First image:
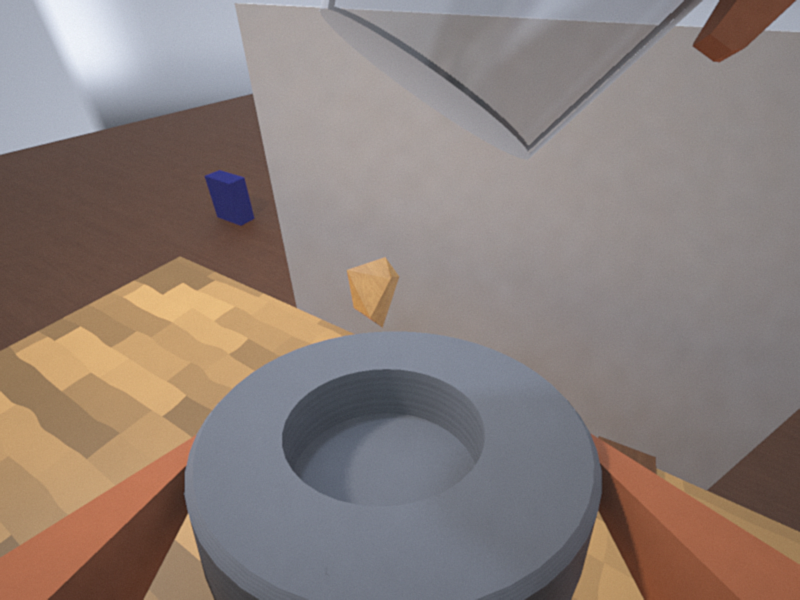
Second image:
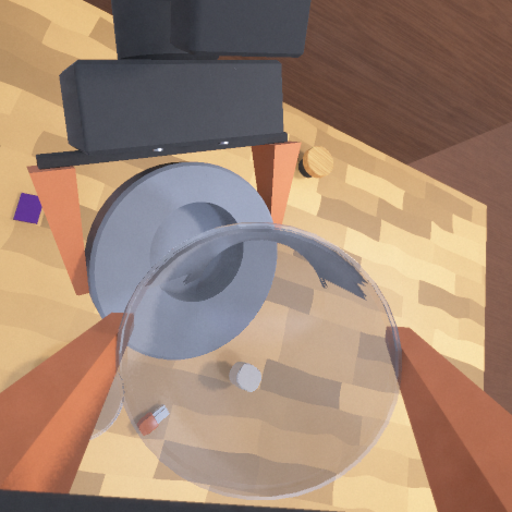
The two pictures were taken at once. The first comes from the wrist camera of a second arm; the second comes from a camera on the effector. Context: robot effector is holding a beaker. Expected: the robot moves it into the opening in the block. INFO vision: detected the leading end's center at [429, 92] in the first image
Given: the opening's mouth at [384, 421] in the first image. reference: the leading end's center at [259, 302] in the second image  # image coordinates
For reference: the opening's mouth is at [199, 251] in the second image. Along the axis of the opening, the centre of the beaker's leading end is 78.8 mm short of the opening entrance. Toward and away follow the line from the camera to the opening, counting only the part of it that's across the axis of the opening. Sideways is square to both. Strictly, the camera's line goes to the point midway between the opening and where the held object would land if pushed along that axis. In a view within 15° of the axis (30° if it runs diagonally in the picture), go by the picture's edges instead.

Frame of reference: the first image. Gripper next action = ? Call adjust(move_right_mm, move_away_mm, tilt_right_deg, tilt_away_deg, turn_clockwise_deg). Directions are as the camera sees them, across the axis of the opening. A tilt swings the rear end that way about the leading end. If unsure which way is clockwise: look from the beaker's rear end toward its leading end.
adjust(-9.6, -1.7, -31, 2, 0)
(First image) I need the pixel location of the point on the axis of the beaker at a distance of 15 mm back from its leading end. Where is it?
[473, 14]
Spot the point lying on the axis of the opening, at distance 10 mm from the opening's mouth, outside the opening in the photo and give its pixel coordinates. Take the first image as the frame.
[384, 389]
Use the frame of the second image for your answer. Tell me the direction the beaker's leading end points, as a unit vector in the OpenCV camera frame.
[0.04, -0.07, 1.00]
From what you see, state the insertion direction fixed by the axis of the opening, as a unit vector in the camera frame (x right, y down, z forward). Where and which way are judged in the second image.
[-0.49, -0.05, 0.87]
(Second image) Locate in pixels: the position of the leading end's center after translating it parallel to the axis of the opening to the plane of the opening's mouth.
[182, 258]
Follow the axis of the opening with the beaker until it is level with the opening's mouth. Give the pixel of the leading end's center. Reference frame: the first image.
[419, 417]
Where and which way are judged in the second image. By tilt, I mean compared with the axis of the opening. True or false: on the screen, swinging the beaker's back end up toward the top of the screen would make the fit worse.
False
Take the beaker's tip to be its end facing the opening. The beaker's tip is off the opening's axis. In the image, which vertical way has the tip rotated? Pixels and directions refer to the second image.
Up
